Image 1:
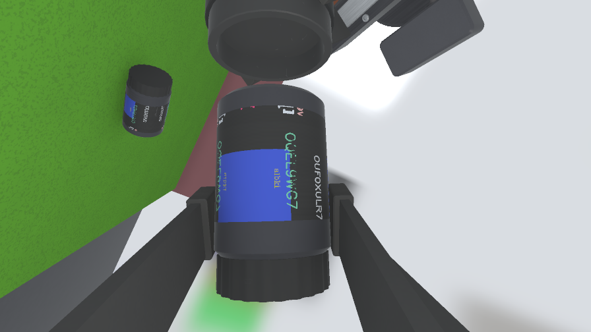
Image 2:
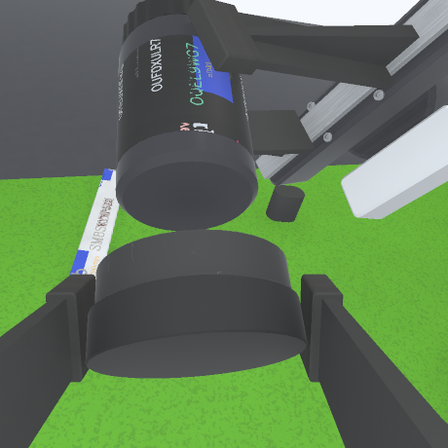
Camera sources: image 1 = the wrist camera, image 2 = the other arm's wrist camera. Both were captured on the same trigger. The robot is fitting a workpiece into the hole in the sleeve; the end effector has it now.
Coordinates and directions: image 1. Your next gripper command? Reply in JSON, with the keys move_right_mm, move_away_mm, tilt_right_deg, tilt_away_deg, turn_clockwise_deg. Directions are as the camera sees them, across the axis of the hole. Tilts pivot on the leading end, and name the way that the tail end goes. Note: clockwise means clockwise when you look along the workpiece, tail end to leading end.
{"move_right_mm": 0.0, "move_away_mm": 0.0, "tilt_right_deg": 0, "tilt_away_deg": 0, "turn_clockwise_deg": 0}
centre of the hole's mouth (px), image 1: (271,53)
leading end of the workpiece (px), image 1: (271,105)
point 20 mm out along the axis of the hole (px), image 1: (271,97)
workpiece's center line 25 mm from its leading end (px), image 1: (272,164)
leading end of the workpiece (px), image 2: (188,201)
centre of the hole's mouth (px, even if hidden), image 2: (193,272)
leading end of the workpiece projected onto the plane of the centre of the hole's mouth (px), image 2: (193,272)
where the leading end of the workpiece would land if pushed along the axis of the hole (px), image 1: (271,53)
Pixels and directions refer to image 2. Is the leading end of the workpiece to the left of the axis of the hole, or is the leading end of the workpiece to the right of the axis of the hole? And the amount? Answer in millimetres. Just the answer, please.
0.0 mm
